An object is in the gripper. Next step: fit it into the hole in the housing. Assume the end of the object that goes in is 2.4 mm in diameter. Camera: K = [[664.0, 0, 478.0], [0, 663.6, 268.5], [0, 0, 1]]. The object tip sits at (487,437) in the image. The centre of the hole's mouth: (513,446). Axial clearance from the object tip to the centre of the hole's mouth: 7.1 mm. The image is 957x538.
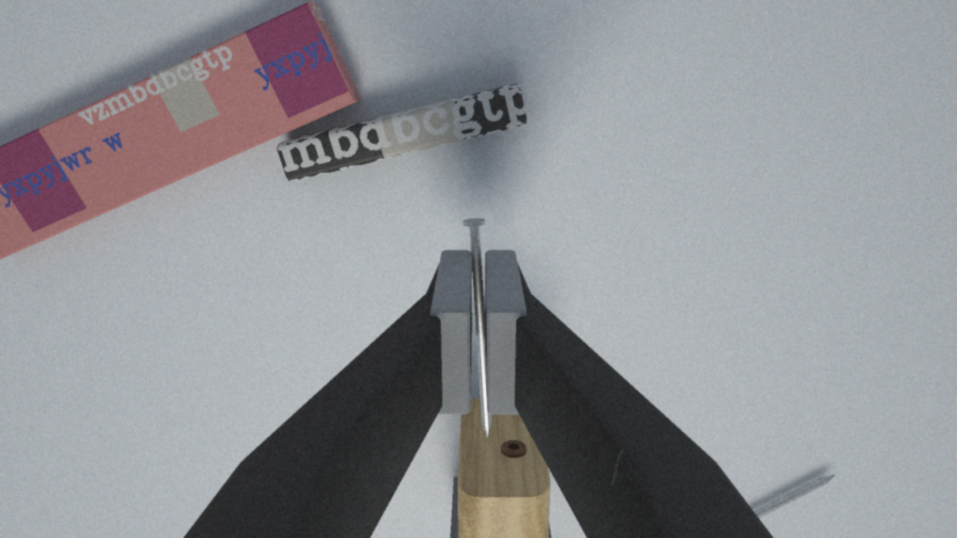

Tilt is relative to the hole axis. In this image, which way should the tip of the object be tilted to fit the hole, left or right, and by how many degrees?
Left, 4 degrees
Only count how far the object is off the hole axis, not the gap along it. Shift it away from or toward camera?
Away
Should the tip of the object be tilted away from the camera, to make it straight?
Yes
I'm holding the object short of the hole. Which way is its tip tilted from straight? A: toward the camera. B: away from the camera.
A
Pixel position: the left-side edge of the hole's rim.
(508,445)
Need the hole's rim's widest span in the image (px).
11 px
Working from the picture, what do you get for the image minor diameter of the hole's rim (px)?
6 px
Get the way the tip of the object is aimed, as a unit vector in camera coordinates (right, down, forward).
[0.06, 0.97, 0.25]
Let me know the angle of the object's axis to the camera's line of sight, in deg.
61°
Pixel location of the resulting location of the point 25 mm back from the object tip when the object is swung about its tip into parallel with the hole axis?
(488,347)
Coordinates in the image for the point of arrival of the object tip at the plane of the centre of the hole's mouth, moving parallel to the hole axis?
(487,461)
